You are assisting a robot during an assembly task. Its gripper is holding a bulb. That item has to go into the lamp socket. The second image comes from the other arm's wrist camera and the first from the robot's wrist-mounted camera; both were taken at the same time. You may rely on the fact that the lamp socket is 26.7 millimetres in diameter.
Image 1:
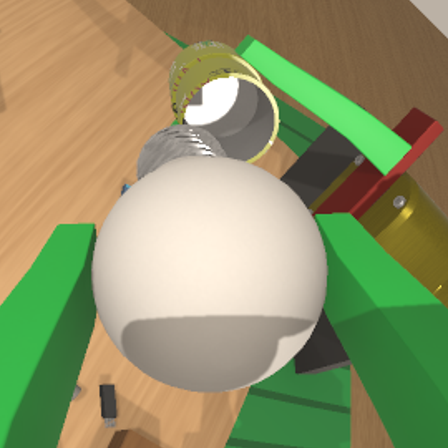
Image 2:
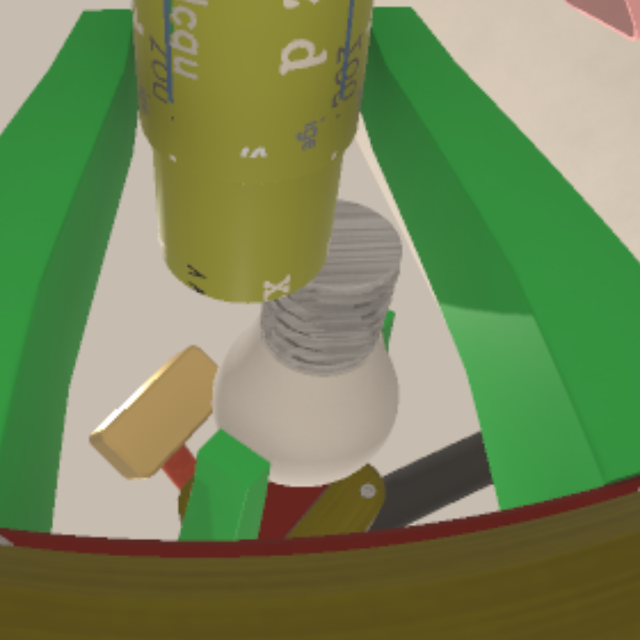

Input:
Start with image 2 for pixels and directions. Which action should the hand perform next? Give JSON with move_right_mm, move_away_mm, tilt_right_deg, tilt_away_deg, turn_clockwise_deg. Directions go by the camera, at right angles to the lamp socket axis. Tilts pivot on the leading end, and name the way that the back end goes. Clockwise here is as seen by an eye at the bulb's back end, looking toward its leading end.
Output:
{"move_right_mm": -16.4, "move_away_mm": -7.4, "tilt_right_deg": 1, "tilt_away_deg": 3, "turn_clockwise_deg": 0}
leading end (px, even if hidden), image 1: [181, 165]
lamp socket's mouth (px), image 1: [230, 122]
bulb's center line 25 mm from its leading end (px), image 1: [191, 204]
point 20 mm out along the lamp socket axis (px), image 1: [241, 144]
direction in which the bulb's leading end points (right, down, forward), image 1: [-0.07, -0.50, 0.86]
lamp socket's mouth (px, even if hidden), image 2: [244, 236]
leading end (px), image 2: [337, 240]
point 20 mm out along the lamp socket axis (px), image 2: [241, 306]
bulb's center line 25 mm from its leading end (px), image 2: [321, 324]
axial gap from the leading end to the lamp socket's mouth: 6.5 mm
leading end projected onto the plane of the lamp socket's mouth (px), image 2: [341, 215]
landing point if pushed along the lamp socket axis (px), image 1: [180, 157]
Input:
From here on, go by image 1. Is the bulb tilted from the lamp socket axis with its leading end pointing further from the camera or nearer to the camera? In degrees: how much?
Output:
nearer, 1 degree
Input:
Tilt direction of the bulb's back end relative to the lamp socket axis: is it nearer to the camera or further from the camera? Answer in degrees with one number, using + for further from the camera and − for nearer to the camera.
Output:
1
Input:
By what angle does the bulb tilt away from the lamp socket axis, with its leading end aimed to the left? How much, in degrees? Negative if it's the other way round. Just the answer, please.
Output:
2
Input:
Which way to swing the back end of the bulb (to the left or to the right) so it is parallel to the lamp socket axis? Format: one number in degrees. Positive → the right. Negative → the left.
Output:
-2
